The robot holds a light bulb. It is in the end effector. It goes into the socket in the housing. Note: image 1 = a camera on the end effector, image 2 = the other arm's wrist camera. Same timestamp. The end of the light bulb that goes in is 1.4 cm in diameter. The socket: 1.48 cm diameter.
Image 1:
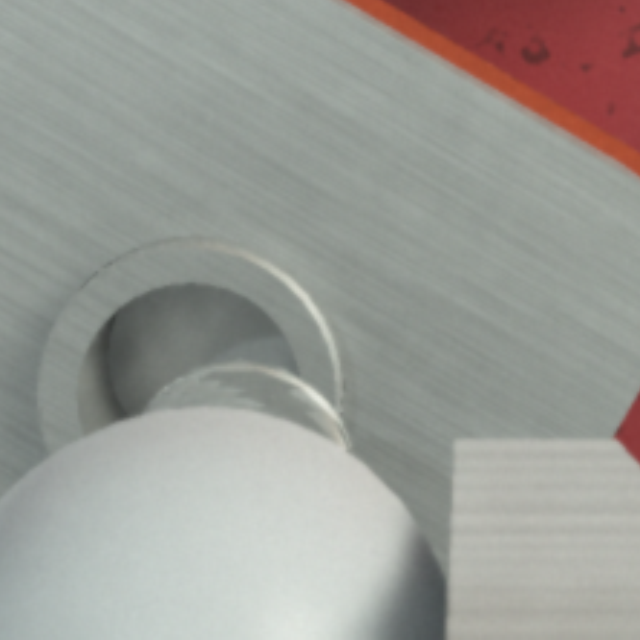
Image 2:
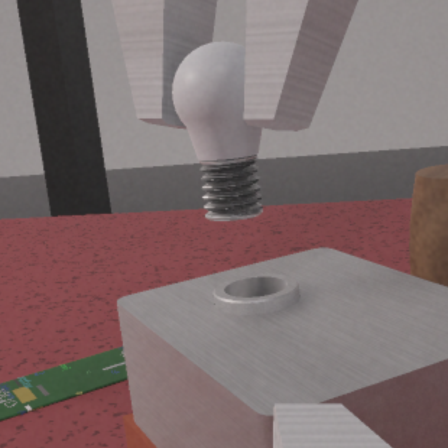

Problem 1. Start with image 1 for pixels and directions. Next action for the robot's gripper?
Tilt the light bulb's tail end 3° up in the image, pivoting on its leading end. Shift the light bulb 4.6 mm left and 1.2 mm up in the image. Then push it straight in.
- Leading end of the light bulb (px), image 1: (238, 477)
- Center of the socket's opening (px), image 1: (189, 395)
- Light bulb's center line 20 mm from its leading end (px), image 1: (211, 606)
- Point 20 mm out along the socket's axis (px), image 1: (151, 471)
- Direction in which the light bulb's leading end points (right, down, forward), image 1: [-0.05, -0.02, 1.00]
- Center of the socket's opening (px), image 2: (255, 286)
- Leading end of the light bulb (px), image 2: (234, 215)
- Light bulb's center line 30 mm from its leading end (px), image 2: (221, 86)
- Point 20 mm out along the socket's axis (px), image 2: (246, 203)
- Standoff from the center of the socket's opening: 16.7 mm
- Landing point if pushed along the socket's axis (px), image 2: (241, 283)
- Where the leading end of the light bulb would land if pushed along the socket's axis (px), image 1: (258, 413)
